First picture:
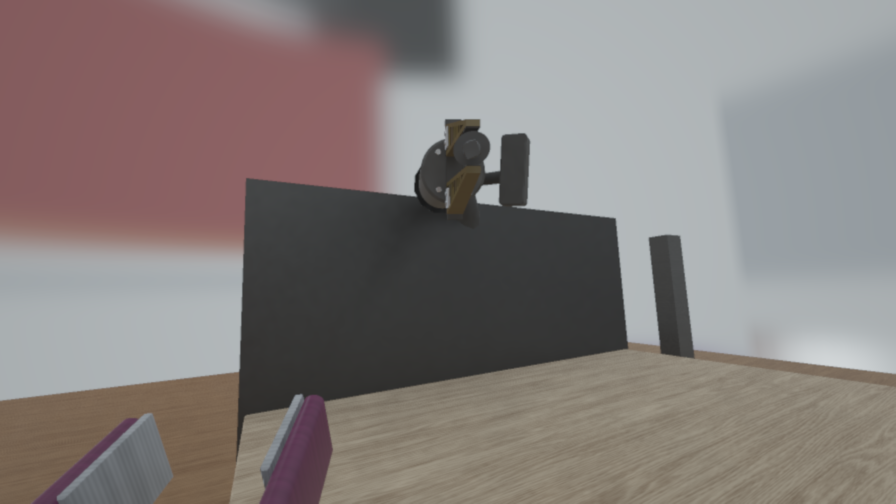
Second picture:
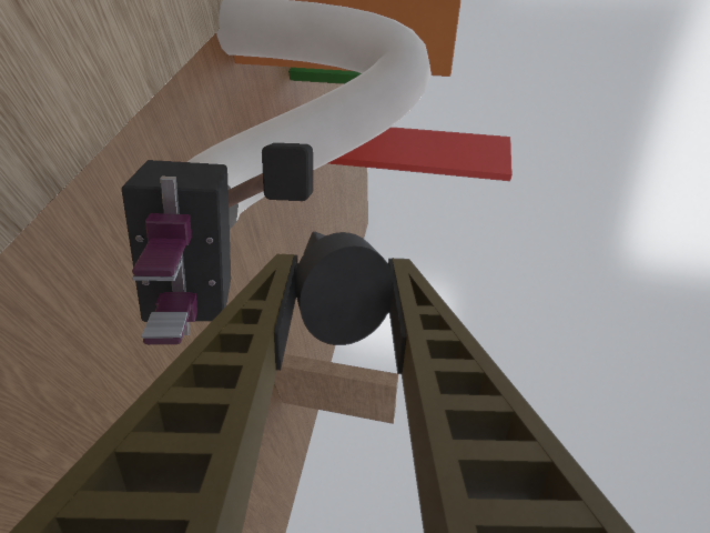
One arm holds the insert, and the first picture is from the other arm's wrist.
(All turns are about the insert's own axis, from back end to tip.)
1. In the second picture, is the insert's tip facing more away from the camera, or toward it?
away
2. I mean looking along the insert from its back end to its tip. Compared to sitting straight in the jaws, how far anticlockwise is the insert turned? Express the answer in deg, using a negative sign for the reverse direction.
-21.2
